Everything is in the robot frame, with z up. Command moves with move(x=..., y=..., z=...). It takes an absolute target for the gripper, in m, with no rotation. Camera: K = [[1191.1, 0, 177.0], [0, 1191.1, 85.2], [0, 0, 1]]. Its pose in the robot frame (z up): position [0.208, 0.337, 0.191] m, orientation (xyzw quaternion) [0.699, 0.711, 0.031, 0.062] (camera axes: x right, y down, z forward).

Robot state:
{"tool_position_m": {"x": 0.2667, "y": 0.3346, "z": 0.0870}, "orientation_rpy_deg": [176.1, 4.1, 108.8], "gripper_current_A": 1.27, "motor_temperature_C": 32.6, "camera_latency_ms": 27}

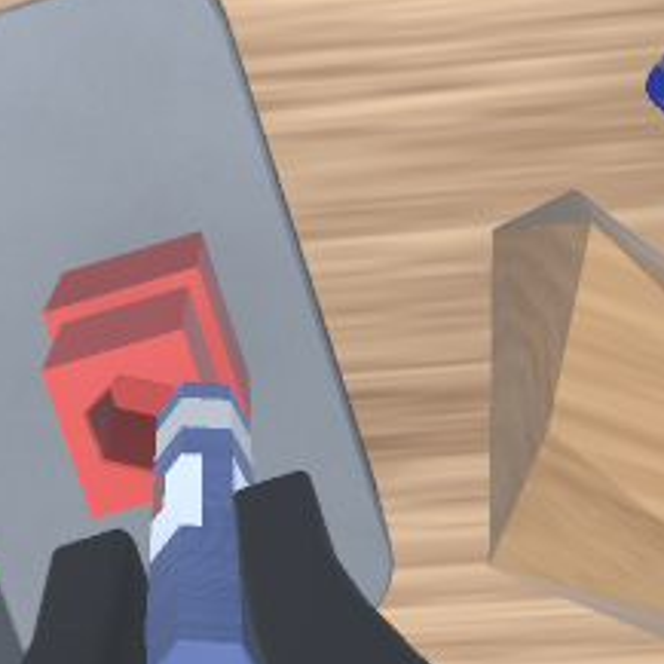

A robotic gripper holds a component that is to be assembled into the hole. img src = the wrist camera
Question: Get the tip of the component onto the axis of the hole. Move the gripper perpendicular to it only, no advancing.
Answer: move(x=0.2693, y=0.3268, z=0.0870)
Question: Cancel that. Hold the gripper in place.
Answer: move(x=0.2667, y=0.3346, z=0.0870)
